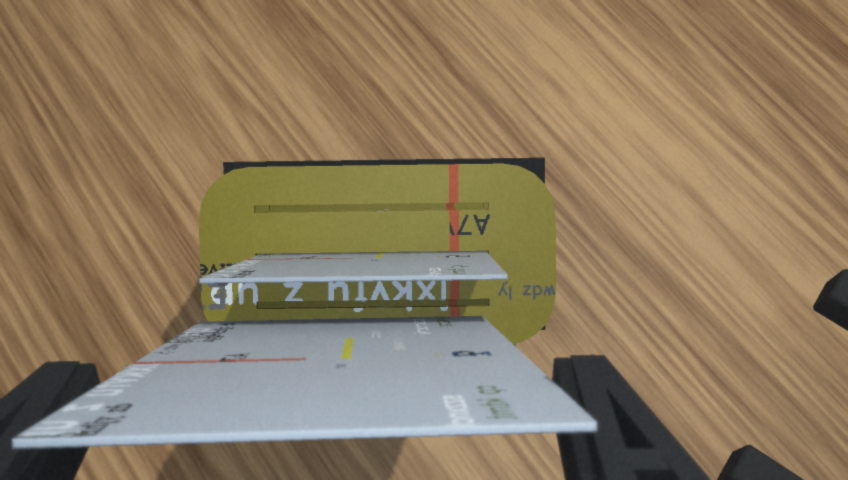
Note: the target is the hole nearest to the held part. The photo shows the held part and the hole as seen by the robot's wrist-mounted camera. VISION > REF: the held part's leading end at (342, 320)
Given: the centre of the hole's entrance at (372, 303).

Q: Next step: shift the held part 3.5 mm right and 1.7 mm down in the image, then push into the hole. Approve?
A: Not yet. Tilt the held part's back end 4 degrees left, pivoting on its tip. Then make that move, and slide it straight in.
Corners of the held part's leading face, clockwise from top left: (207, 321), (474, 315), (475, 320), (207, 326)
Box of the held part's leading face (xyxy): [207, 315, 475, 326]
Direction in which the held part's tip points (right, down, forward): [-0.06, -0.03, 1.00]
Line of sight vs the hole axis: 8 degrees
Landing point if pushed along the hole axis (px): (358, 296)
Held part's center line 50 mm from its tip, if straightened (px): (306, 378)
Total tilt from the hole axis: 4 degrees
